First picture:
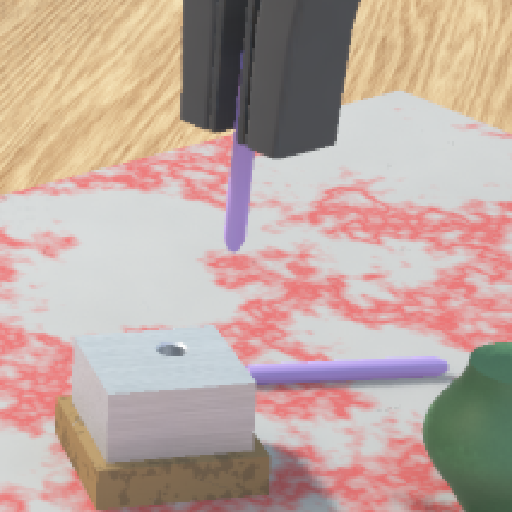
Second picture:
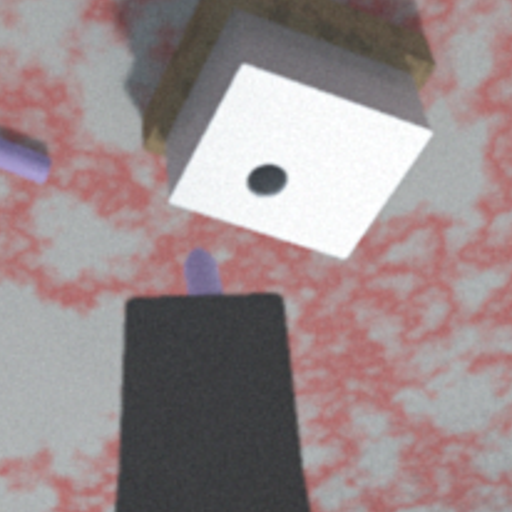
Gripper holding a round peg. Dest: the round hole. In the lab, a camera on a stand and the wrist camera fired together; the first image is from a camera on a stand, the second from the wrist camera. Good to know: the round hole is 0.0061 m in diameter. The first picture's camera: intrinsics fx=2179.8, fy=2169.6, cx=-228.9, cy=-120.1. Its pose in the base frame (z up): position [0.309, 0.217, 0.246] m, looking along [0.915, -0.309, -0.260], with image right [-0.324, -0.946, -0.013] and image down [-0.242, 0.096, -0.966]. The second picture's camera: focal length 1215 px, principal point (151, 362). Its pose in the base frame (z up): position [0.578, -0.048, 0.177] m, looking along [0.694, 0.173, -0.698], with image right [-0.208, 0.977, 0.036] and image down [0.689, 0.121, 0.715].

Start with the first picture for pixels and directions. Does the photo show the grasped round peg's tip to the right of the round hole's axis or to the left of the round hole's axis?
right
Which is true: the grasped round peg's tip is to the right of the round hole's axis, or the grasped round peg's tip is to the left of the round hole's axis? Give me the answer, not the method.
right
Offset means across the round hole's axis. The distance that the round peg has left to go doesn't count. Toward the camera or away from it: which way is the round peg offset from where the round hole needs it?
Away
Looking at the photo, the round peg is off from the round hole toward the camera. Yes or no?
No
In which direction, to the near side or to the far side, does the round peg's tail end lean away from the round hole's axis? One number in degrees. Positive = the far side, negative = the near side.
-7
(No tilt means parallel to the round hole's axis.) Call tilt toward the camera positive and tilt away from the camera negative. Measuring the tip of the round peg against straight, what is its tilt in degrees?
-7°
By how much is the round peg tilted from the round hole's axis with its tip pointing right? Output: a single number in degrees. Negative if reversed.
-3
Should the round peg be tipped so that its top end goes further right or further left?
left
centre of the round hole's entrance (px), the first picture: (172, 349)
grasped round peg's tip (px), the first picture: (233, 248)
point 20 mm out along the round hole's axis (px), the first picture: (175, 264)
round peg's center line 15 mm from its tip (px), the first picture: (239, 188)
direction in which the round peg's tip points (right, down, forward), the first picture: [-0.01, 0.92, 0.38]
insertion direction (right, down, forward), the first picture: [0.01, 0.97, 0.26]
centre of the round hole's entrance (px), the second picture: (267, 180)
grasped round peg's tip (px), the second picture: (197, 255)
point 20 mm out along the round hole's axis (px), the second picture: (281, 265)
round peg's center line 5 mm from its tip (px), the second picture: (202, 275)
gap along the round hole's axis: 22.2 mm
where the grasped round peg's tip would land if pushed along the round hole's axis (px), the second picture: (188, 160)
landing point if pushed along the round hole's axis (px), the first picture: (228, 342)
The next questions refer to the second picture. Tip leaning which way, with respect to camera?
Away from the camera.
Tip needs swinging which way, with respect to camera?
Toward the camera.
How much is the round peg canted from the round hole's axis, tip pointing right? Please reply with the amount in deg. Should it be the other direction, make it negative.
-4
